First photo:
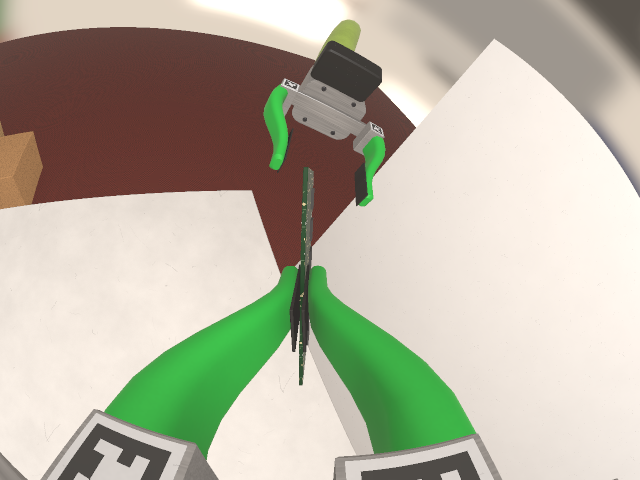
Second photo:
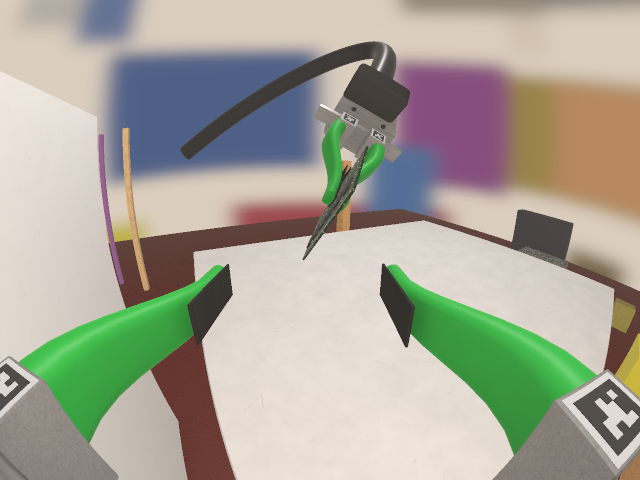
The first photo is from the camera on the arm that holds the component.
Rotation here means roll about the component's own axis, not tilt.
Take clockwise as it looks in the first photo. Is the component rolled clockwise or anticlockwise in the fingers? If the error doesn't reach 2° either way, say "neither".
Clockwise

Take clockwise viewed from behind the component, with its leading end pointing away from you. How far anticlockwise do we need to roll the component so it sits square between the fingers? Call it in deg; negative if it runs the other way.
+3

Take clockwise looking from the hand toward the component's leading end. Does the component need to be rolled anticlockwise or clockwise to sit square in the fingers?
Anticlockwise

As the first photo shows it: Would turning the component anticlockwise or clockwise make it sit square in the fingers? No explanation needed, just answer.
Anticlockwise
